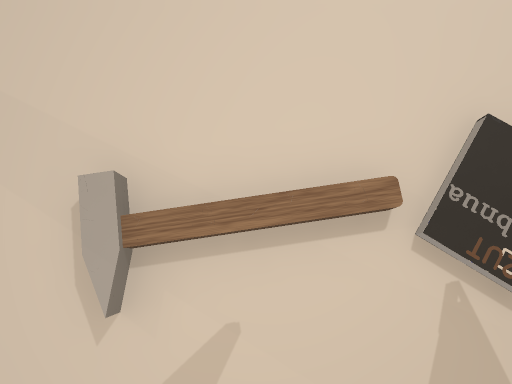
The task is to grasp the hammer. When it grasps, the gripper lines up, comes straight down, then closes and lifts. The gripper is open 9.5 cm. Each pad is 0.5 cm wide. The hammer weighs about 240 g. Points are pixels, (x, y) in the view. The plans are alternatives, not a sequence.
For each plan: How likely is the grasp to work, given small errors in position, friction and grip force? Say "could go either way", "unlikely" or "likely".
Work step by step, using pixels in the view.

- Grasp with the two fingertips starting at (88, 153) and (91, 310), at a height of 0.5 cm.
Way in: clear.
The fingers overlap it by 1.5 cm from their tips.
They only catch its edge, so the first finger pushes it aside.
Answer: unlikely

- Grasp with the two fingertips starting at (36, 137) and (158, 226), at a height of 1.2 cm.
Way in: a finger hits the hammer at (156, 230).
Answer: unlikely

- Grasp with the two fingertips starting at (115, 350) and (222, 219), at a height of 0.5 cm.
Way in: a finger hits the hammer at (225, 217).
Answer: unlikely
